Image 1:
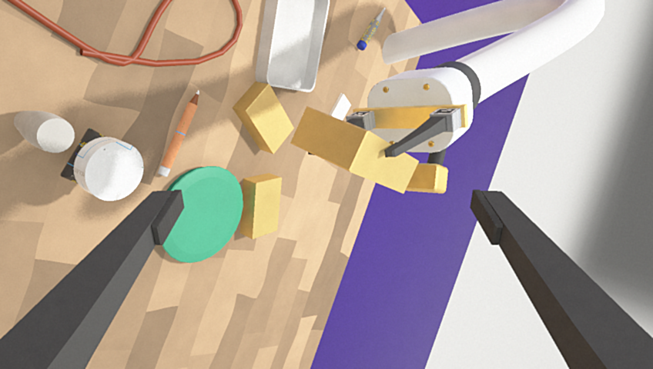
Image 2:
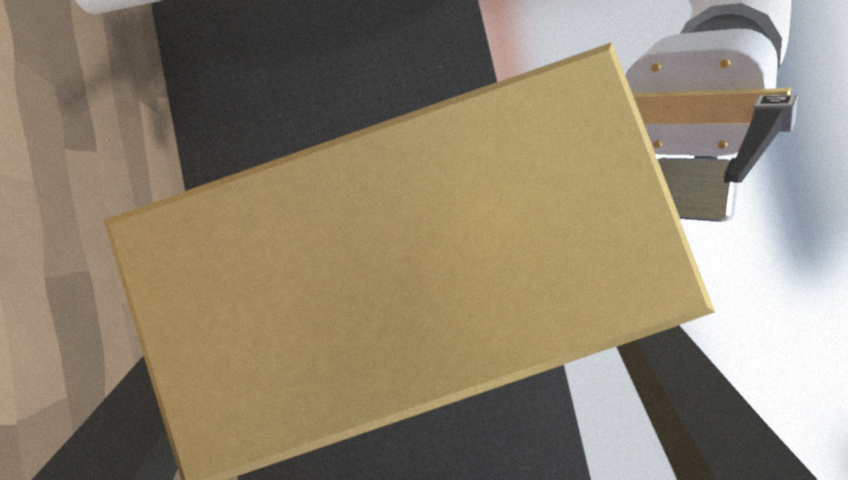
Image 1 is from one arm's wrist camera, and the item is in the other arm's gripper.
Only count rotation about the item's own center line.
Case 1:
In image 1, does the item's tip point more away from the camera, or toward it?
toward
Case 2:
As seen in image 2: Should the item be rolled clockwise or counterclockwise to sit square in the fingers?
clockwise
